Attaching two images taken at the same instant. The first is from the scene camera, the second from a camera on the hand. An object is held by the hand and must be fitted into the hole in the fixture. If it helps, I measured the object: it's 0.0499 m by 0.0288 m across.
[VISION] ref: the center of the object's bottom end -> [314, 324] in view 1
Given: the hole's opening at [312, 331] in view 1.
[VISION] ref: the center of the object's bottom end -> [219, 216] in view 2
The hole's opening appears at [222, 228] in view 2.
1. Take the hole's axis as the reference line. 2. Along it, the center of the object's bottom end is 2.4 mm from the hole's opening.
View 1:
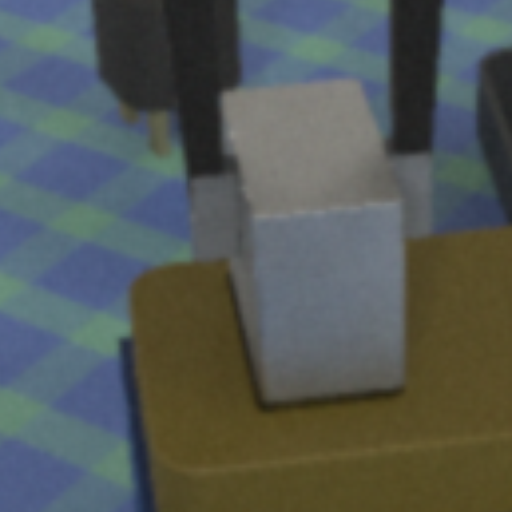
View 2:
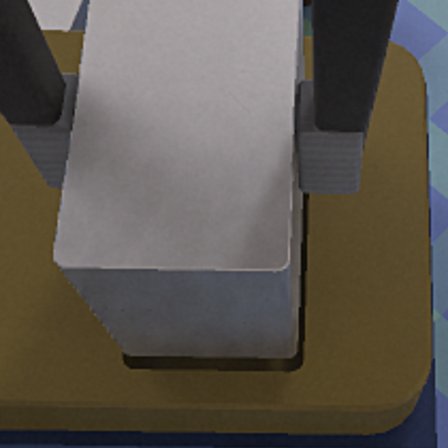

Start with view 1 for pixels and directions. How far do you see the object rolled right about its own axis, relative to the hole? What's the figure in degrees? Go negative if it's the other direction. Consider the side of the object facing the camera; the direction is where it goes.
0

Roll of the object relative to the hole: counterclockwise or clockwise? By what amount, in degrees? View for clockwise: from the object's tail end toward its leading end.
0°

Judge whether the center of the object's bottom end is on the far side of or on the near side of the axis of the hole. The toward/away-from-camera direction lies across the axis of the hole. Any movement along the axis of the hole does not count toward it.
near side

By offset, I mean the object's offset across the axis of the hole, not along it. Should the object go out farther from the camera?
Yes
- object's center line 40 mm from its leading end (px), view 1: [308, 156]
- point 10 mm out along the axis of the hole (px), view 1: [310, 291]
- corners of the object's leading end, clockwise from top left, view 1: [230, 267], [362, 252], [406, 386], [262, 403]
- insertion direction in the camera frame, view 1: [0.03, 0.80, 0.59]
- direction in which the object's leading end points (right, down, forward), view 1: [0.03, 0.81, 0.58]
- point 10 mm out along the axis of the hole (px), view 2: [216, 204]
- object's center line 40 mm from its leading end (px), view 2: [189, 101]
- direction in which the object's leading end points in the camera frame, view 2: [-0.03, 0.39, 0.92]
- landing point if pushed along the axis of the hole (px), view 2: [220, 222]
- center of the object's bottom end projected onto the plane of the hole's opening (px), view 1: [314, 334]
